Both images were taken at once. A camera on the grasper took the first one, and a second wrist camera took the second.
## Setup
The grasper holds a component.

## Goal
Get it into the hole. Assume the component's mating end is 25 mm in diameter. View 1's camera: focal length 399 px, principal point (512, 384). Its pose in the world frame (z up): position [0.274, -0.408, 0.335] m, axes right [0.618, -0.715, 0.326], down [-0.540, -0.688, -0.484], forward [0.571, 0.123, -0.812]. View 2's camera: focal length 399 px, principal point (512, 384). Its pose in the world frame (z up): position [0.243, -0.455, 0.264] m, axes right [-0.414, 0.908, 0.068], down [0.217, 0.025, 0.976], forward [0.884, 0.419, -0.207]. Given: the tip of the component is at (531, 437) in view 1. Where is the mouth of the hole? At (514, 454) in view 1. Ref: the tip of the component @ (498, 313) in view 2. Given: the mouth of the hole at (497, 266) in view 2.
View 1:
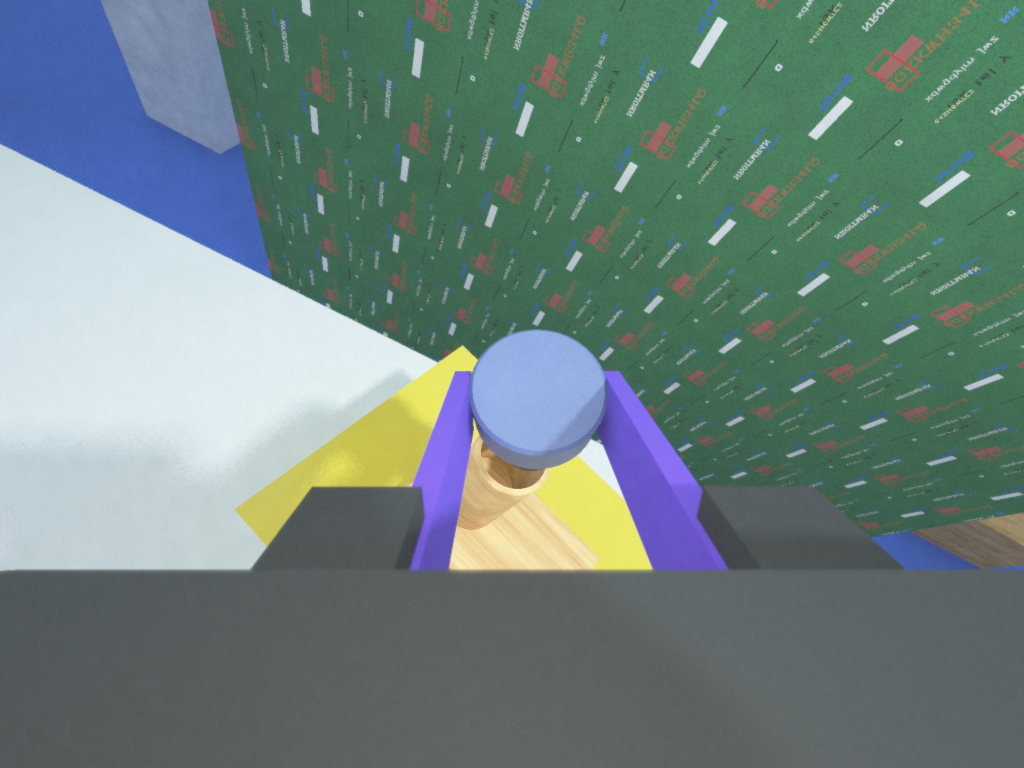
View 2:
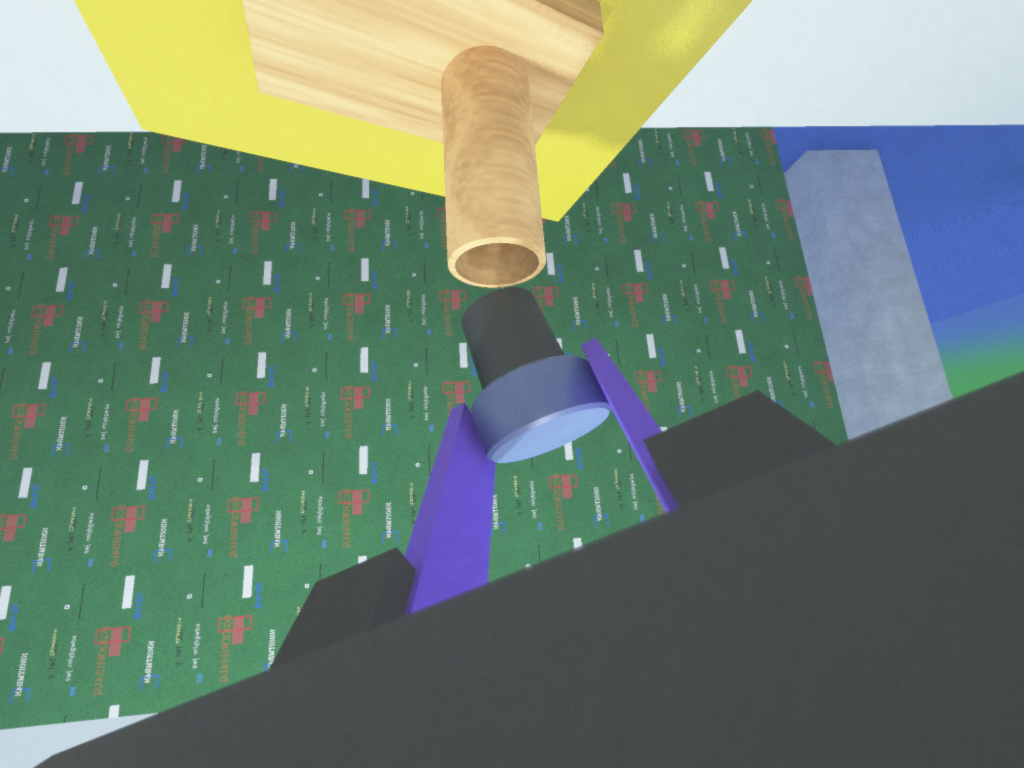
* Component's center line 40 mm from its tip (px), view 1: (538, 388)
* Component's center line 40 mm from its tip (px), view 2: (549, 433)
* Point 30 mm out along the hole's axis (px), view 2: (503, 360)
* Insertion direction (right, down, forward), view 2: [-0.07, -0.98, 0.21]
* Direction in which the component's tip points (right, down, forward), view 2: [-0.35, -0.86, 0.37]
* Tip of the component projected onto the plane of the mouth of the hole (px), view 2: (495, 268)
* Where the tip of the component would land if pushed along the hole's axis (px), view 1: (516, 452)
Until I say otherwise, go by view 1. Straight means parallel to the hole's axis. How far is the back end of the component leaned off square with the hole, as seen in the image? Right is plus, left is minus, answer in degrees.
-19°
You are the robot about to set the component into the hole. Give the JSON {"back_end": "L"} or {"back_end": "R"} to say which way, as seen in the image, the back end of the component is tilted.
{"back_end": "L"}
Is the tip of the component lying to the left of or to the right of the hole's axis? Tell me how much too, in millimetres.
Right, 0.9 mm
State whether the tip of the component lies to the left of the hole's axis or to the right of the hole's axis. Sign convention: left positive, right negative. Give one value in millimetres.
-0.9
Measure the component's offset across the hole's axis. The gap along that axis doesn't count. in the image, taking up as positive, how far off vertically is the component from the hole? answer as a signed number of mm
+1.1 mm
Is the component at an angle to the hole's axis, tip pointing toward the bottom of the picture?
No
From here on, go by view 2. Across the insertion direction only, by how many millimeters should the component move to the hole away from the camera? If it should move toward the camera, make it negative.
-1.3 mm
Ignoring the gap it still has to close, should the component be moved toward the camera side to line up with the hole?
Yes
